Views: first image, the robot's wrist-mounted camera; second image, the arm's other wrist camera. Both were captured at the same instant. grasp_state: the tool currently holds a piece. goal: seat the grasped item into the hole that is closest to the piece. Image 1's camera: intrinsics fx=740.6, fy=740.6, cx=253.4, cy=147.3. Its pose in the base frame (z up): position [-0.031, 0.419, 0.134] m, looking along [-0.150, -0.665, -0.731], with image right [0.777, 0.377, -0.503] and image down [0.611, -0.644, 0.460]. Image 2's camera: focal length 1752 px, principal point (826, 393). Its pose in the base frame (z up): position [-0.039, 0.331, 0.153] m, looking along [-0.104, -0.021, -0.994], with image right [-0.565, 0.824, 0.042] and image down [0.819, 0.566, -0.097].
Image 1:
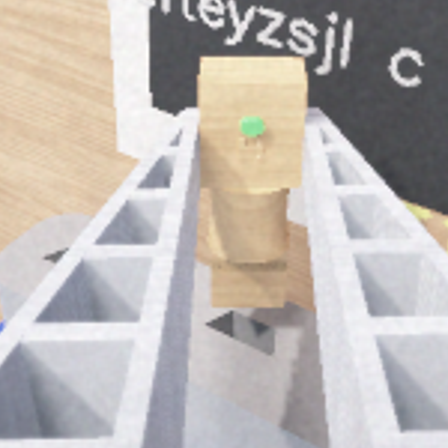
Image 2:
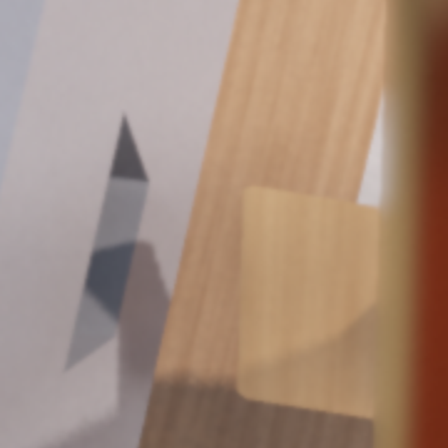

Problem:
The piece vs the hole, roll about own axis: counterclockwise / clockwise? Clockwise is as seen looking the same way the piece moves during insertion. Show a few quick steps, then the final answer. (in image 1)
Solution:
Across its tip, its midline runs from (214, 298) to (280, 298)
Matched to the hole, that would run from (219, 287) to (276, 310)
So it's rolled about 31° counterclockwise
Answer: Counterclockwise
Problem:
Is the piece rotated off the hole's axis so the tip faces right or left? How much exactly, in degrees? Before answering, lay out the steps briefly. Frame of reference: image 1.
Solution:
Tip at (247, 298)
50 mm back along its center line: (252, 87)
If it were straight, that would be at (254, 93)
The difference has a component of 2.3 px left
At about 5.62 px/mm, that's 2.3 / 5.62 = 0.4 mm
Its rear end leans asin(0.4 / 50) = 0° that way
Answer: 0 deg
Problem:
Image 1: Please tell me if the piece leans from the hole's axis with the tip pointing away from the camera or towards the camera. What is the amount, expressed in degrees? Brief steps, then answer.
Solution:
If it were straight, the piece would be seen about 45° from end-on
It's seen about 48° from end-on
Its rear end leans 48 - 45 = 3° away from the camera, so its tip points towards the camera
Answer: Towards, 3 deg
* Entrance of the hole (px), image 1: (246, 329)
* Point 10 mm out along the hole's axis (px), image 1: (247, 296)
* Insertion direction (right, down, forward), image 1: [-0.03, 0.84, 0.55]
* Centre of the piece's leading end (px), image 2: (252, 278)
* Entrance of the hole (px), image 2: (113, 250)
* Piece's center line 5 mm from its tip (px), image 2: (326, 290)
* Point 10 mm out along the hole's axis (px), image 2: (260, 278)
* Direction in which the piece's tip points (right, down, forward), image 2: [-0.99, -0.16, -0.06]
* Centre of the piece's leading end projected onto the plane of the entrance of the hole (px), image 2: (113, 251)
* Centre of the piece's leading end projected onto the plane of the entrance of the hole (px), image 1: (246, 330)
